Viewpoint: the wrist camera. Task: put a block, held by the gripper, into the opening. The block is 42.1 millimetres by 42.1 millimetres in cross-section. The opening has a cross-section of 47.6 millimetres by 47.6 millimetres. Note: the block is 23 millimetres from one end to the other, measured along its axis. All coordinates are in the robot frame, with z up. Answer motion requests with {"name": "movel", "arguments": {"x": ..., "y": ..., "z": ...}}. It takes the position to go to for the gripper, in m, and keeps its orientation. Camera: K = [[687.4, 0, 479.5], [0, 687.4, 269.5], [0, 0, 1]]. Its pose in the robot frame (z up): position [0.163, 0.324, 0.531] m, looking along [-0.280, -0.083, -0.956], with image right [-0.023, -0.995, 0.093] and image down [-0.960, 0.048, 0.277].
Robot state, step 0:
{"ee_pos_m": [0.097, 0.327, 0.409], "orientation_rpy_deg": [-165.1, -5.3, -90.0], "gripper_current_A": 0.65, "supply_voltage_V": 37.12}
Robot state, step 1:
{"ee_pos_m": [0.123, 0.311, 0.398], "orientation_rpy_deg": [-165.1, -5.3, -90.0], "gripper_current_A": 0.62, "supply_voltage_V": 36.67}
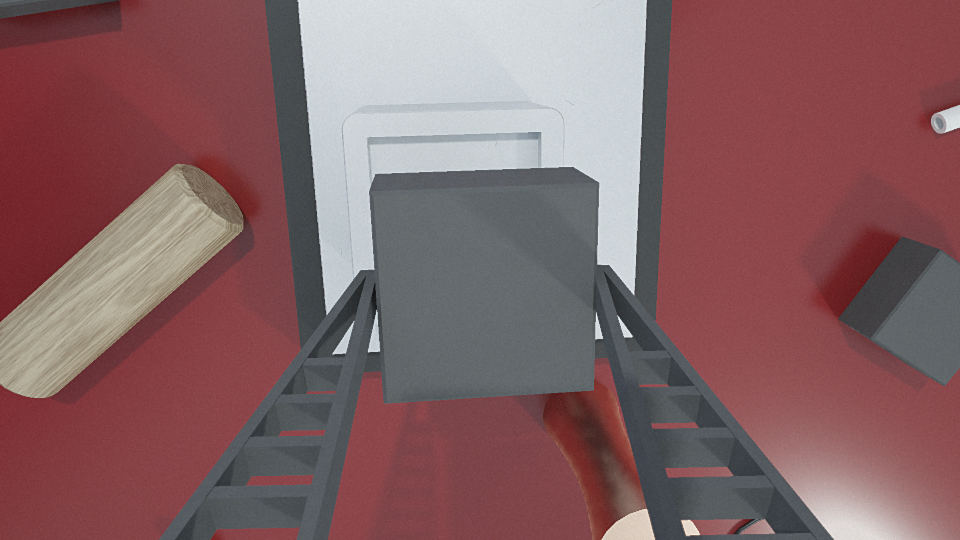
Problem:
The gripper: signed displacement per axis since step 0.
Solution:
[0.026, -0.016, -0.011]
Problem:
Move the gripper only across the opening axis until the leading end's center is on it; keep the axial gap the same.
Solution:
{"name": "movel", "arguments": {"x": 0.124, "y": 0.313, "z": 0.398}}
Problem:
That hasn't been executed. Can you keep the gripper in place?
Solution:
{"name": "movel", "arguments": {"x": 0.123, "y": 0.311, "z": 0.398}}
